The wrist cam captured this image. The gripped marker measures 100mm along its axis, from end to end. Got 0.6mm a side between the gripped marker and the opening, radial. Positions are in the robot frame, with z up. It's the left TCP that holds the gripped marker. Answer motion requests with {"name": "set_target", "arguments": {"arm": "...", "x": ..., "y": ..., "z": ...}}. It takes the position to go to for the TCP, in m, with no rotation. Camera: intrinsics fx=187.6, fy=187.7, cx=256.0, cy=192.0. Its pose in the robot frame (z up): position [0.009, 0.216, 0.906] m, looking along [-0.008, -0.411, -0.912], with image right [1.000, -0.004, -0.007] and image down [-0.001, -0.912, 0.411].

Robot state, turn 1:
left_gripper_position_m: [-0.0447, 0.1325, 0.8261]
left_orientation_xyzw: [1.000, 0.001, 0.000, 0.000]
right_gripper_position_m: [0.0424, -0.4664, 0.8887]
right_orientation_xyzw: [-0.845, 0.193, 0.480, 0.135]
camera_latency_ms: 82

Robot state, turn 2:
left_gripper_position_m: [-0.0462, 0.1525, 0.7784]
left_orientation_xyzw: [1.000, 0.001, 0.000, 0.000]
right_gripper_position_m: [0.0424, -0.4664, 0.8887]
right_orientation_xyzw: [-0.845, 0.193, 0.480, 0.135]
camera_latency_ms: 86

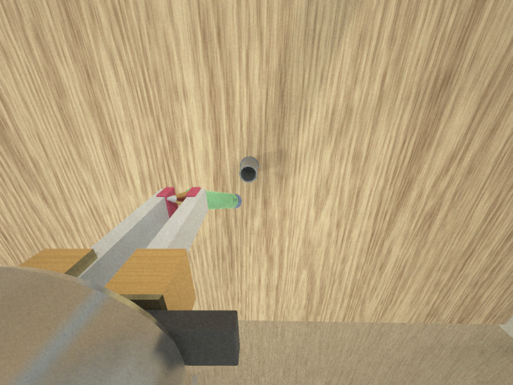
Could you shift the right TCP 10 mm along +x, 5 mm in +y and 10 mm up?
{"name": "set_target", "arguments": {"arm": "right", "x": 0.0524, "y": -0.4614, "z": 0.8987}}
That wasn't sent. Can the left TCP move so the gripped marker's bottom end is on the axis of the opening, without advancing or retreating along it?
{"name": "set_target", "arguments": {"arm": "left", "x": -0.0313, "y": 0.1805, "z": 0.7784}}
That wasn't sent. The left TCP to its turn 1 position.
{"name": "set_target", "arguments": {"arm": "left", "x": -0.0447, "y": 0.1325, "z": 0.8261}}
